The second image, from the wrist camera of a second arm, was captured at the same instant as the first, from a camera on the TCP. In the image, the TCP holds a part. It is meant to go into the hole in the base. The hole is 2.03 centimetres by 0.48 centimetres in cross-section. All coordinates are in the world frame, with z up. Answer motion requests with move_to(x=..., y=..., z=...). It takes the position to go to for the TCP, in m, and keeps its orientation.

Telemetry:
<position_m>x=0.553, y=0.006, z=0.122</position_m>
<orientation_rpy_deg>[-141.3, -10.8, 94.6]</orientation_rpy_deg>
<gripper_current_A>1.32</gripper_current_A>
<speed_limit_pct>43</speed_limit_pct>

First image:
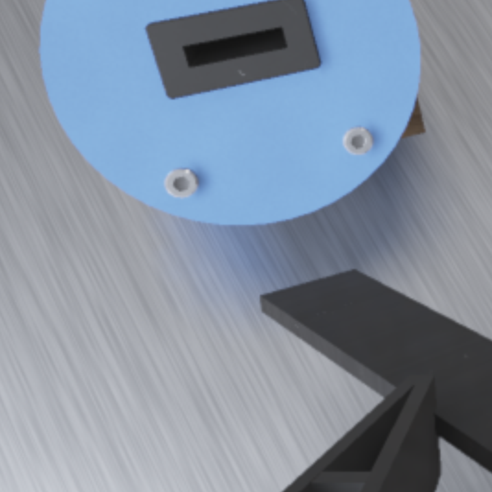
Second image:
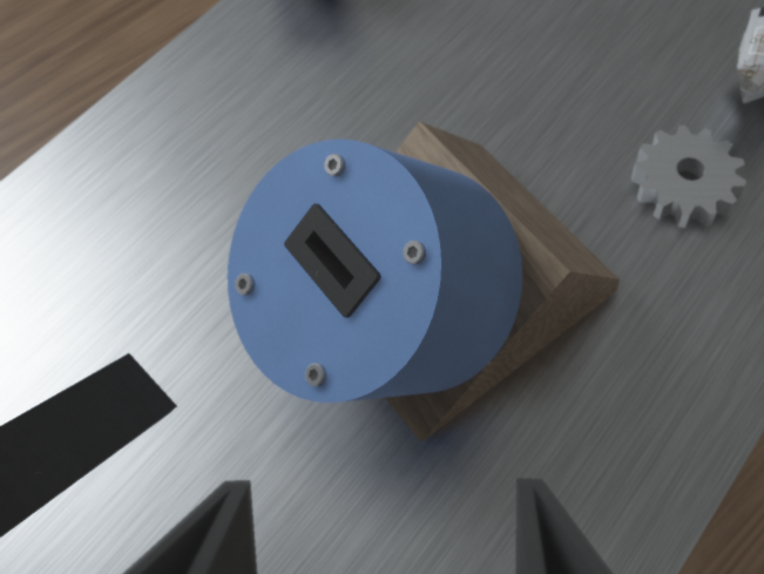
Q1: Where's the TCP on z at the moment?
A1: 0.122
